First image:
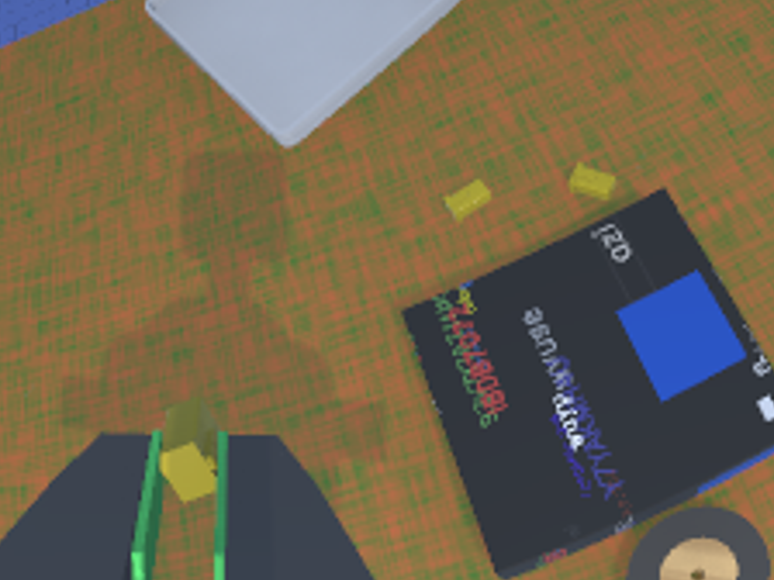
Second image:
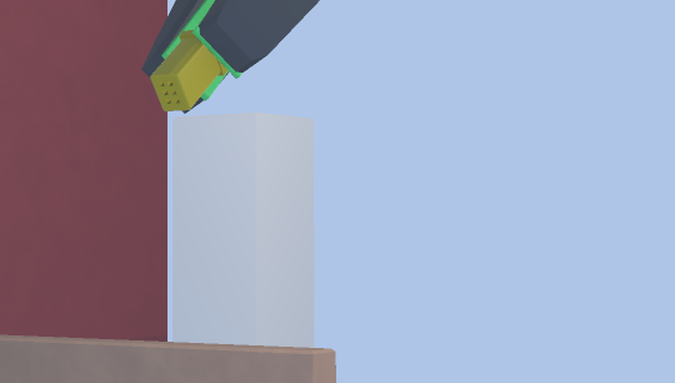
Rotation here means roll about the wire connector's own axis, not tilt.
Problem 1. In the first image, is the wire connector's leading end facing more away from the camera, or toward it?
Away
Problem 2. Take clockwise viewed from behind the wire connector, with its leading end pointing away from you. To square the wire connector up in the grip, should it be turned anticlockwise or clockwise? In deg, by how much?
27° clockwise
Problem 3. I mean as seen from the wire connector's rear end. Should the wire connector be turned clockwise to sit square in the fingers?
Yes
